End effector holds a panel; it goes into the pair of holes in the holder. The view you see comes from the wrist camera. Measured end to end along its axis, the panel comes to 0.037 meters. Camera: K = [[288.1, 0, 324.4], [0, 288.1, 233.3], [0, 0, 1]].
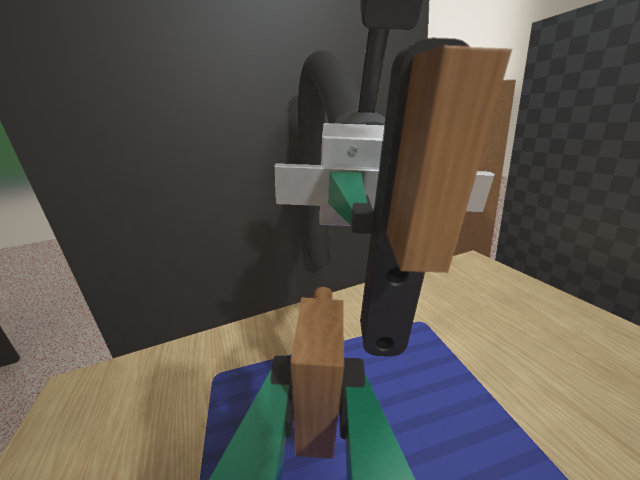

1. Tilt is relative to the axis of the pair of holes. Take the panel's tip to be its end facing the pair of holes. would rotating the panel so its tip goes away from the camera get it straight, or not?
yes
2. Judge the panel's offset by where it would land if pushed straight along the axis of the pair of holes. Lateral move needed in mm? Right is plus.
30 mm
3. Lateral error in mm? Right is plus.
-30 mm
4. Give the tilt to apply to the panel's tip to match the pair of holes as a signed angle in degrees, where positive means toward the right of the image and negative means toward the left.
-3°
